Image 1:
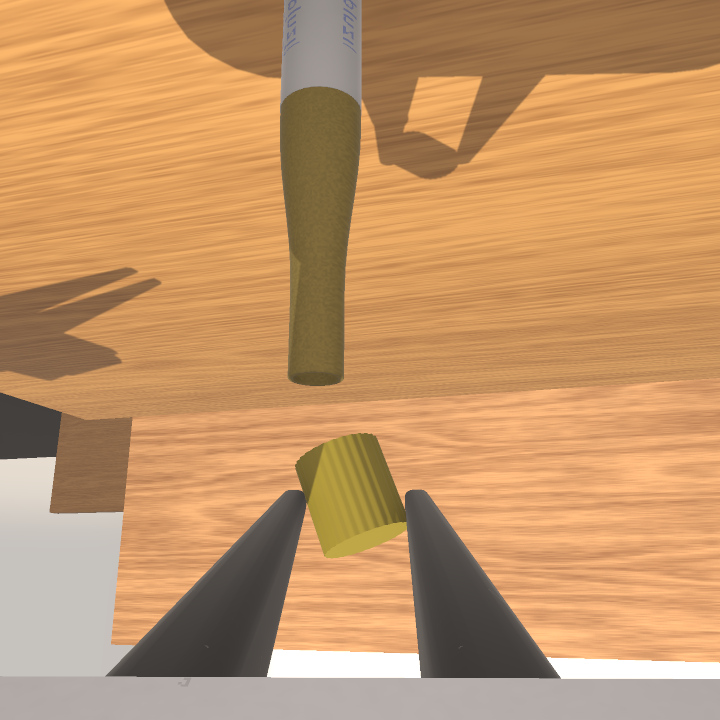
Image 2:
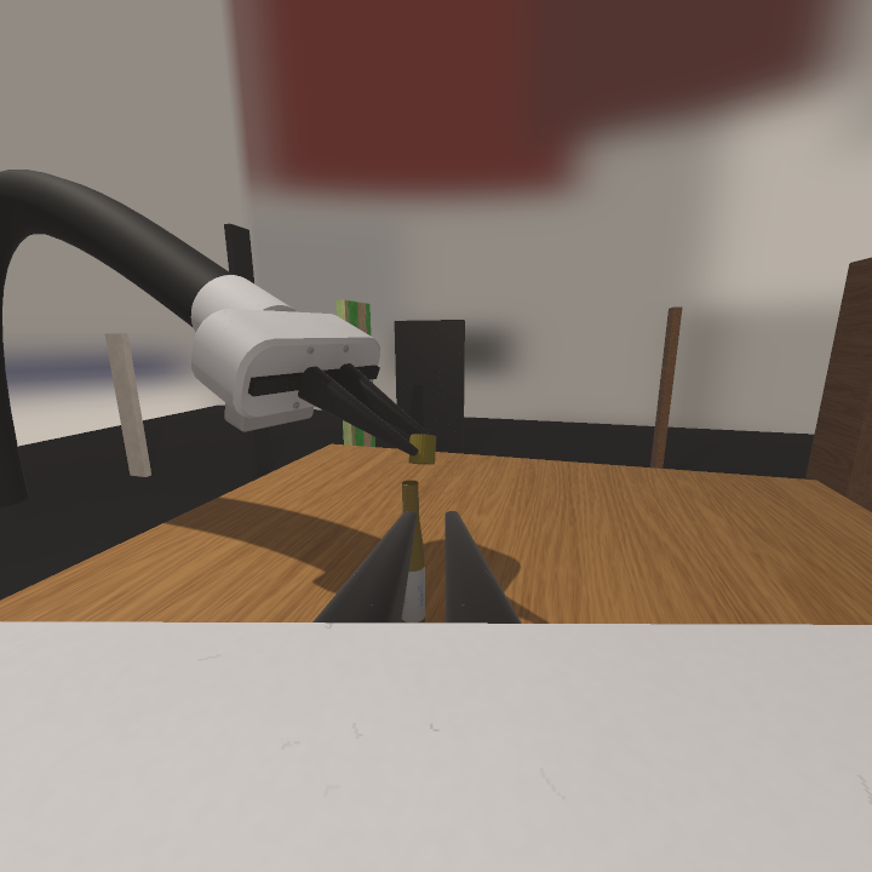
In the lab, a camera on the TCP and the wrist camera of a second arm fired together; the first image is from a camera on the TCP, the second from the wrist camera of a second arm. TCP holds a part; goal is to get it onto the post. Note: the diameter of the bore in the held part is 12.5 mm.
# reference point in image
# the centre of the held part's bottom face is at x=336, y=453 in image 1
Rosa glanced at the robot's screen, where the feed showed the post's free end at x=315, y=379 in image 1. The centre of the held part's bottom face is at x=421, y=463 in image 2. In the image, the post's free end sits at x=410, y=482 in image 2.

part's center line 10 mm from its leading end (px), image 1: x=353, y=501
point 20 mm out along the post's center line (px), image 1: x=313, y=486
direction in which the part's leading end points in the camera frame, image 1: [-0.34, -0.85, 0.41]
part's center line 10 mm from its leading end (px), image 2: x=422, y=447
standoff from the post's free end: 12.9 mm
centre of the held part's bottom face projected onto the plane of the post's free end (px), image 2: x=422, y=482
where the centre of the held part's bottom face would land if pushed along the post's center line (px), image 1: x=337, y=388
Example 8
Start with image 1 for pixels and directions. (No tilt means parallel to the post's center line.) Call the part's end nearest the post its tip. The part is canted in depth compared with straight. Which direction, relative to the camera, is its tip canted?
Away from the camera
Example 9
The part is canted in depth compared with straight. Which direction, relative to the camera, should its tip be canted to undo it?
Toward the camera
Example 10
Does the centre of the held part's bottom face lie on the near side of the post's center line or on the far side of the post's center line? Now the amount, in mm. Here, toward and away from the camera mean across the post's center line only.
6.4 mm to the far side
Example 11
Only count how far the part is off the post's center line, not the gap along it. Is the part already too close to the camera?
No
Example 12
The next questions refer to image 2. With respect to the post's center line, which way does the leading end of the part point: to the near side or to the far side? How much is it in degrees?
21° to the near side
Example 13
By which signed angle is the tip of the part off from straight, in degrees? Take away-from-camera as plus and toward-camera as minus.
-21°
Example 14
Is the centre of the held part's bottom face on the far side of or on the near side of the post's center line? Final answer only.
near side
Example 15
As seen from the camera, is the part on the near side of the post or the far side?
near
